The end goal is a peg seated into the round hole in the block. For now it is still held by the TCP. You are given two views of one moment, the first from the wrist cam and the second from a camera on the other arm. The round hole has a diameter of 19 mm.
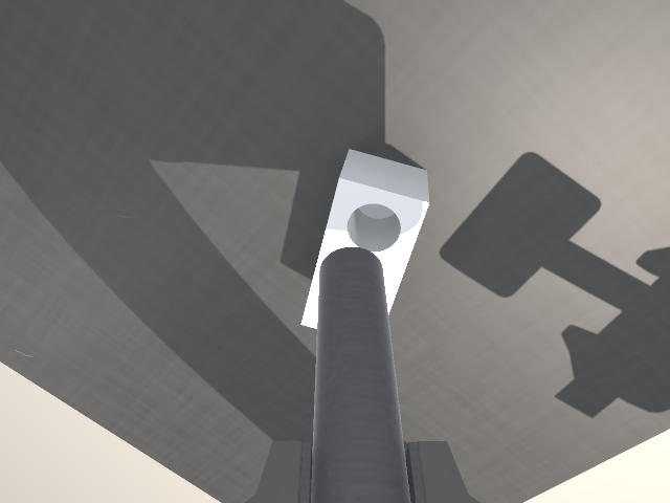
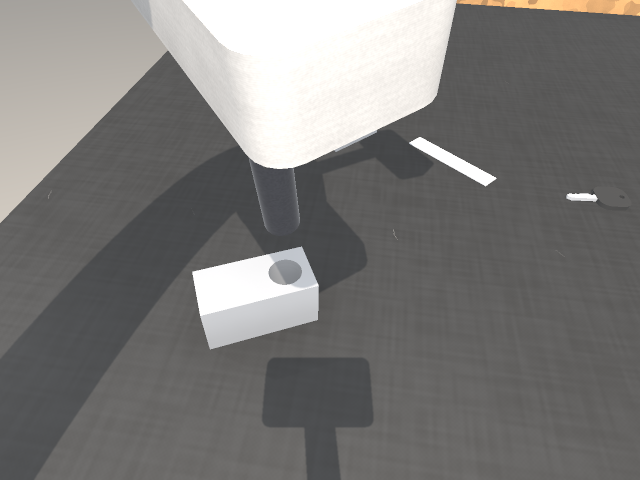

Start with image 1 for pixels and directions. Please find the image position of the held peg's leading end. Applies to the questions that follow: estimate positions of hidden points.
(351, 268)

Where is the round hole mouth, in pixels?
(373, 228)

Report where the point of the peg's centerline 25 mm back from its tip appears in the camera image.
(353, 328)

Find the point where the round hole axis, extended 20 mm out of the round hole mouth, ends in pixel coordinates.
(369, 255)

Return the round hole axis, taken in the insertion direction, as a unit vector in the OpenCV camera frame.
[0.13, -0.48, 0.87]

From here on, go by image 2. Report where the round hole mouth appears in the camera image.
(285, 271)

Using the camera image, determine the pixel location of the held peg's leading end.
(282, 223)

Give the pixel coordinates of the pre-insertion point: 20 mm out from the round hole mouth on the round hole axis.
(283, 247)

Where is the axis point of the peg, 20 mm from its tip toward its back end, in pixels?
(278, 199)

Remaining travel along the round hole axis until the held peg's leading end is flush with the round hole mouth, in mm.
32.8 mm

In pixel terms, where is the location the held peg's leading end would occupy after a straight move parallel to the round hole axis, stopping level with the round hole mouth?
(285, 264)

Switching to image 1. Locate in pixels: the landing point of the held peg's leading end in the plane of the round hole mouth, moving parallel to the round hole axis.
(360, 221)

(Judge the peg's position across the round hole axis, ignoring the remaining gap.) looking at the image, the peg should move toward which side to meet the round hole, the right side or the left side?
the right side

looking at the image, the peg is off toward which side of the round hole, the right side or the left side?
the left side

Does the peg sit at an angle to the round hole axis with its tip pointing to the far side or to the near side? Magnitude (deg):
near side, 7 deg

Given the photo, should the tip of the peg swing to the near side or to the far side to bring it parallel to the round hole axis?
far side

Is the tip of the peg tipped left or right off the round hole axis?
left

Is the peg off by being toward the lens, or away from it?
Toward the lens, 1.9 mm.
